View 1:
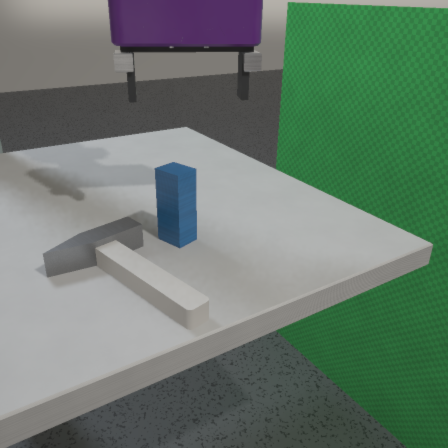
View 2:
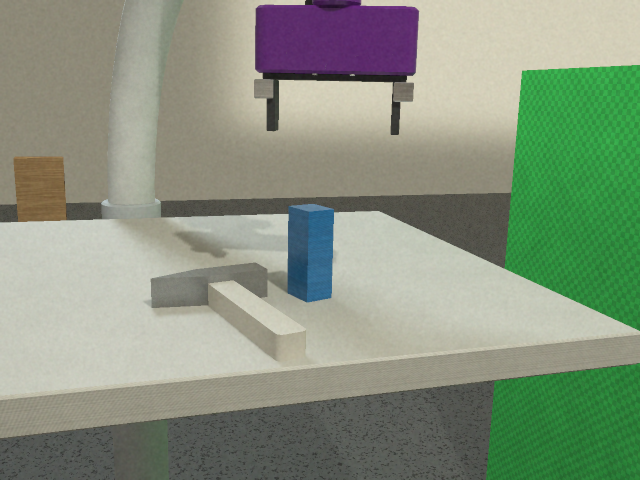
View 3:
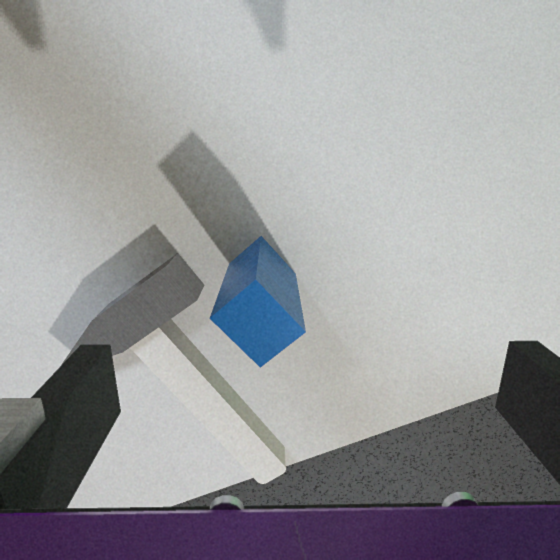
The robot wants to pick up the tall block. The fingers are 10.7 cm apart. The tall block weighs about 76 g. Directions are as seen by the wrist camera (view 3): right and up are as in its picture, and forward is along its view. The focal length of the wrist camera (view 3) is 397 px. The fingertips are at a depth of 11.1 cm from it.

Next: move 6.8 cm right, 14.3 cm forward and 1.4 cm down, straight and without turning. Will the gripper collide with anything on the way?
Yes

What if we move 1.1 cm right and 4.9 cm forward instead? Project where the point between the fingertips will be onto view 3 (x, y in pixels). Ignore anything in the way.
[327, 346]

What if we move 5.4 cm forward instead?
[300, 344]
